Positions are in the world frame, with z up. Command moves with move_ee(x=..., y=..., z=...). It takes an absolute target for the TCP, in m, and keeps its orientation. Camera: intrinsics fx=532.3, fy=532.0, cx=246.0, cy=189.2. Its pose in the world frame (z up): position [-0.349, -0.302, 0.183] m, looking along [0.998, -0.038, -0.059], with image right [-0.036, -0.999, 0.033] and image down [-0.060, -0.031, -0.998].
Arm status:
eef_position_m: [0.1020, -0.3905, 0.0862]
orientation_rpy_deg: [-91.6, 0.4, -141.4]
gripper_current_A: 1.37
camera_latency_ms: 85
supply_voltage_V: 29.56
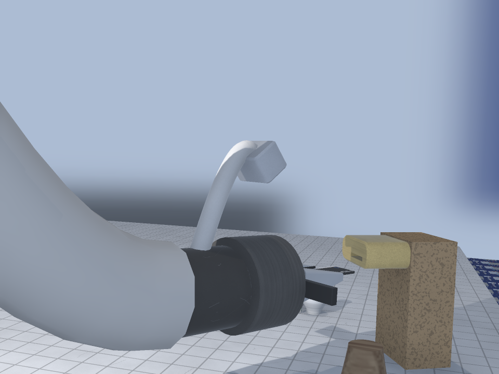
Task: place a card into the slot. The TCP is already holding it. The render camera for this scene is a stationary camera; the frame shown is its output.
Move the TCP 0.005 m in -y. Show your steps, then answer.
Now at [0.1020, -0.3905, 0.0862]
Move by [0.0000, -0.0050, 0.0000]
x: 0.1020 + 0.0000 = 0.1020
y: -0.3905 - 0.0050 = -0.3955
z: 0.0862 + 0.0000 = 0.0862
=> move_ee(x=0.1020, y=-0.3955, z=0.0862)
